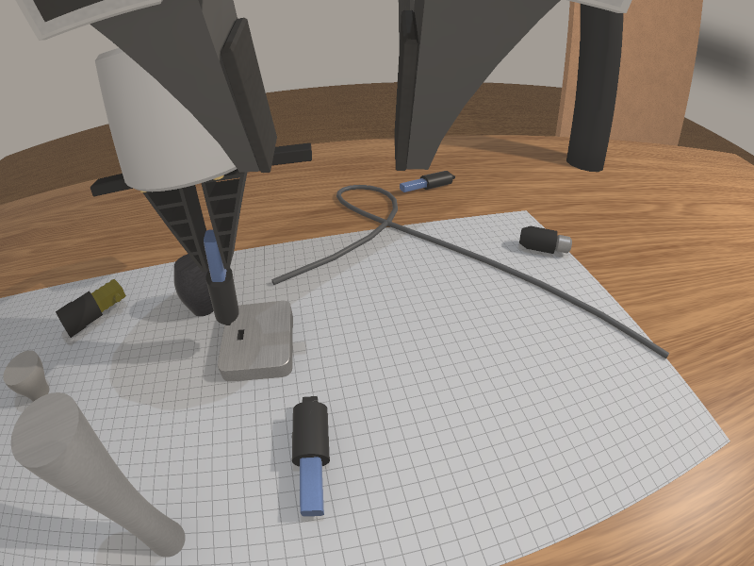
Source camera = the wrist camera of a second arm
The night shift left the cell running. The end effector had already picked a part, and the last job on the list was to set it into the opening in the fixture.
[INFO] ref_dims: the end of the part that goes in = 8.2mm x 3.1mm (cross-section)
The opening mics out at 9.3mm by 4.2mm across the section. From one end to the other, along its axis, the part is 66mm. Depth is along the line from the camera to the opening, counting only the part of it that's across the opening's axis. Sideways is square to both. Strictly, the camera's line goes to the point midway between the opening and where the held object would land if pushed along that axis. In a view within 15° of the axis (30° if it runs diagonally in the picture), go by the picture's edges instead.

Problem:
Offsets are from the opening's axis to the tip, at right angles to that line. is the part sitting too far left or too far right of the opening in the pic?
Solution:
too far left
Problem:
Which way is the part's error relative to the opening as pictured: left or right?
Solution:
Left
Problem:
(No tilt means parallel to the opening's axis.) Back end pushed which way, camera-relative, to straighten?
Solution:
Away from the camera.
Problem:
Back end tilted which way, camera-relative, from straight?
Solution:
Toward the camera.
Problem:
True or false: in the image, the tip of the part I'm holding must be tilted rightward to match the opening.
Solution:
True
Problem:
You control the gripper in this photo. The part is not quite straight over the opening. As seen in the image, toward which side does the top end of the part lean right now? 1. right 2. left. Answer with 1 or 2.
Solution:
1
